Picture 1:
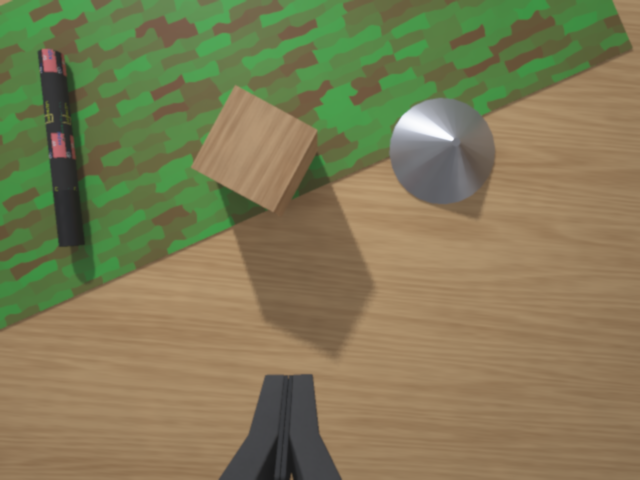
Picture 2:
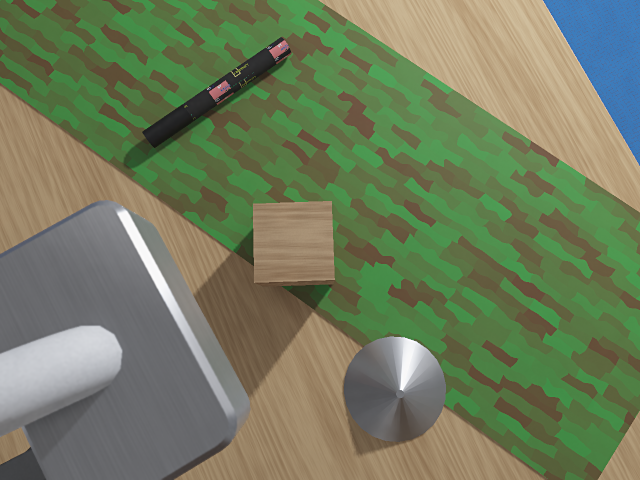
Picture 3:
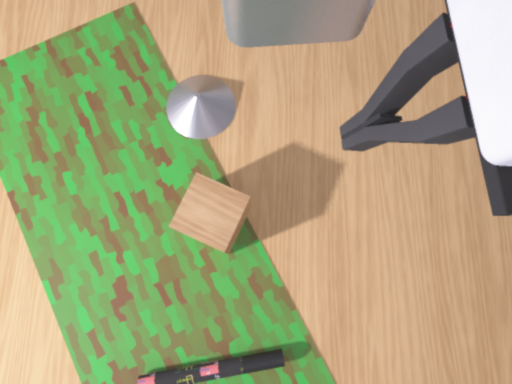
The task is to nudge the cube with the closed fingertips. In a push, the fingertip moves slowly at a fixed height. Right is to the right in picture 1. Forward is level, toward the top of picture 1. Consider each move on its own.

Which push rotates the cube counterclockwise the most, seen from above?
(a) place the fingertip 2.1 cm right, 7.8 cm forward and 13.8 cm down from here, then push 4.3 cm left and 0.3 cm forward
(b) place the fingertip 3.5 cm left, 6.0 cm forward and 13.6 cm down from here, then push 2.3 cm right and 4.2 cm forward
(b)

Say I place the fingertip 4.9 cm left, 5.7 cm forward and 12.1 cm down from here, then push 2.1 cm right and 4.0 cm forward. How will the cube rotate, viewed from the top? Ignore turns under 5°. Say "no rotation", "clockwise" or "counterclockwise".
counterclockwise

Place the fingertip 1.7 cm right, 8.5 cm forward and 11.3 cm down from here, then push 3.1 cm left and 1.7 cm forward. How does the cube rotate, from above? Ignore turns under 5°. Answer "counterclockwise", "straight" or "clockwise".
straight

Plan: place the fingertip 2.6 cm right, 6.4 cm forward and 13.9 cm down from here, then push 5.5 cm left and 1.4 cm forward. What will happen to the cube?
It slides, and turns clockwise by about 30° (seen from above).

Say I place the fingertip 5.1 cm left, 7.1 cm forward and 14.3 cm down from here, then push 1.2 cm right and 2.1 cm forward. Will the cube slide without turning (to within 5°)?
Yes.
